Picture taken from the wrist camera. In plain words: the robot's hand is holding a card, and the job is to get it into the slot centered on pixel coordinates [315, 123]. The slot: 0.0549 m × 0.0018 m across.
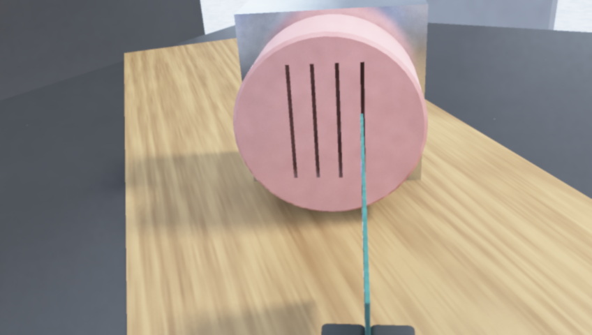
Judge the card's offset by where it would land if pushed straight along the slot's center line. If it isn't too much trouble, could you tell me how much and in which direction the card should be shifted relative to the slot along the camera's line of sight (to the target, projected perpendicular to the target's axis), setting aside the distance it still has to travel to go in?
2.3 mm away from the camera
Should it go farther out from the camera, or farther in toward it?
Farther out from the camera, 2.3 mm.
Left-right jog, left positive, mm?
20.9 mm
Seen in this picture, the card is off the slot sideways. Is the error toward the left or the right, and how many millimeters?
Toward the right, 20.9 mm
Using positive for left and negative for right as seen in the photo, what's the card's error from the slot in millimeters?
-20.9 mm
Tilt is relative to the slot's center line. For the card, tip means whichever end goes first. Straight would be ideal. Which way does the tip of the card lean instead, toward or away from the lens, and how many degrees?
Toward the lens, 2.4°
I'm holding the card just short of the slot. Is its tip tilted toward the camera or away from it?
Toward the camera.
